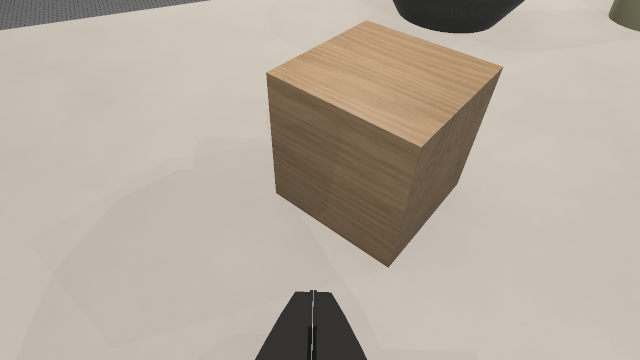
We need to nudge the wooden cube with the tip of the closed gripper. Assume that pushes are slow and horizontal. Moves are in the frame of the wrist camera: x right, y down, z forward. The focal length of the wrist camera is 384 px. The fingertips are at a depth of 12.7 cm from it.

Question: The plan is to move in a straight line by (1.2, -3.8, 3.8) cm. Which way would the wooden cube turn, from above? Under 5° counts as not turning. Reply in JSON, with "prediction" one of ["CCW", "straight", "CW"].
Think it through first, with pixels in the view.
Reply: The push goes from (312, 313) to (341, 194).
In the view, it goes mostly up.
The center of mass is at (376, 137). Projected to the push's height, it's at (370, 175).
The push's line passes left of the center of mass.
Pushing up, left of the center of mass, turns it clockwise.
Answer: {"prediction": "CW"}

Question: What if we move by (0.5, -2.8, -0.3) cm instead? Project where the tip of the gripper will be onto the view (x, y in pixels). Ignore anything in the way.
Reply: (327, 230)

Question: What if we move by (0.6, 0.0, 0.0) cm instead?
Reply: (330, 313)

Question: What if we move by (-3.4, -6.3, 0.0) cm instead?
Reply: (209, 121)
